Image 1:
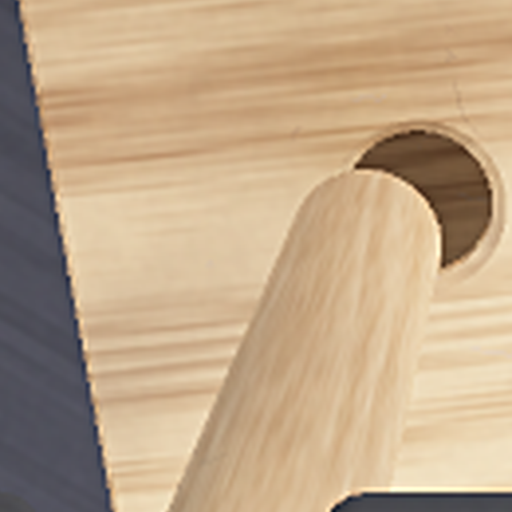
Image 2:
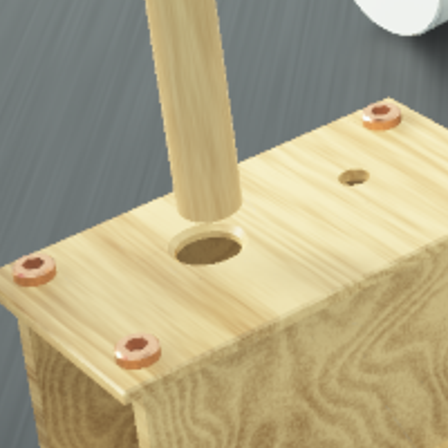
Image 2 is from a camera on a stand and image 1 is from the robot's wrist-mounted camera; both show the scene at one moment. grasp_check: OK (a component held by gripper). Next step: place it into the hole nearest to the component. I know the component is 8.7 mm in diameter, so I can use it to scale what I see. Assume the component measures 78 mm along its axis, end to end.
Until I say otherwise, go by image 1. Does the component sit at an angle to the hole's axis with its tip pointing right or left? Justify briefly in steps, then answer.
Tip at [365, 244]
30 mm back along its center line: [309, 420]
If it were straight, that would be at [361, 445]
The difference has a component of 51.2 px left
At about 21.46 px/mm, that's 51.2 / 21.46 = 2.4 mm
Its rear end leans asin(2.4 / 30) = 5° that way, so its tip points right
Answer: right
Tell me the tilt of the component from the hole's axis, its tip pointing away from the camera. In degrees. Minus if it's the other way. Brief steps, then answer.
Tip at [365, 244]
30 mm back along its center line: [309, 420]
If it were straight, that would be at [361, 445]
The difference has a component of 24.0 px toward the camera
At about 19.96 px/mm, that's 24.0 / 19.96 = 1.2 mm
Its rear end leans asin(1.2 / 30) = 2° that way, so its tip points away from the camera
Answer: 2
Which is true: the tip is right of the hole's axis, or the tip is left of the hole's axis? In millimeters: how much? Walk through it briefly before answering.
Tip at [365, 244], hole at [418, 208]
Gap along the axis ≈ 7.8 mm
Pushed straight in, it lands at [366, 204]
Its miss has a component of 51.6 px left
Scale that way ≈ 16.48 px/mm
Offset = 51.6 / 16.48 = 3.1 mm
Answer: 3.1 mm left
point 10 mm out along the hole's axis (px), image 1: [420, 261]
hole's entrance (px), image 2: [207, 243]
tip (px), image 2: [209, 203]
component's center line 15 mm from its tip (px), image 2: [195, 107]
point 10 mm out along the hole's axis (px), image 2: [198, 178]
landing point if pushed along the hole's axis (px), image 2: [216, 253]
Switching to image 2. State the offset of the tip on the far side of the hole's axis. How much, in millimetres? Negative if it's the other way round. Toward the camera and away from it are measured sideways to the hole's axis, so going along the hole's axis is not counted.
-3.0
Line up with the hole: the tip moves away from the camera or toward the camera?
away
